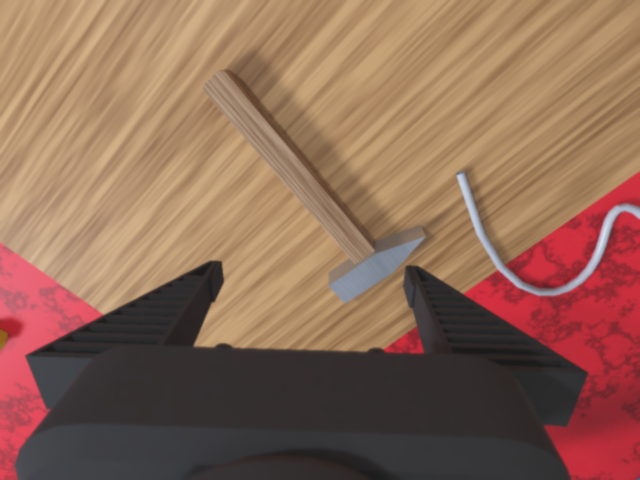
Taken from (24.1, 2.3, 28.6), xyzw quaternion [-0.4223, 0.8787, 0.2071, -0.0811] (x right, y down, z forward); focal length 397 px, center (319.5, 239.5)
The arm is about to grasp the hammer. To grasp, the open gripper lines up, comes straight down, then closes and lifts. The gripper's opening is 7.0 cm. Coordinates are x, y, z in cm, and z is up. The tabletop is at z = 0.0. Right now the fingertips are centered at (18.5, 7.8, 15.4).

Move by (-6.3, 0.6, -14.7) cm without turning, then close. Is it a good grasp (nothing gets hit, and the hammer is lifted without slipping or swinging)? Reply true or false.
false

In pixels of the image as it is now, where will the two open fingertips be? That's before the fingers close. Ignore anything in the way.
(323, 235) and (413, 237)

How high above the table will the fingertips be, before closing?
0.7 cm

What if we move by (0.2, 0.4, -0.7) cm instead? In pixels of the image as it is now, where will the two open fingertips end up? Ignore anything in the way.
(217, 264) and (390, 268)

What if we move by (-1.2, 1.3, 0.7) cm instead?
(217, 318) and (395, 323)

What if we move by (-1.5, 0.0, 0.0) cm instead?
(248, 296) and (424, 300)

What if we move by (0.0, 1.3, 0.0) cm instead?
(200, 289) and (376, 293)

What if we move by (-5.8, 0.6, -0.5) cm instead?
(308, 360) and (464, 365)

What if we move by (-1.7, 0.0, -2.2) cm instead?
(261, 273) and (417, 277)

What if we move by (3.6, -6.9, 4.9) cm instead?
(276, 85) and (635, 90)
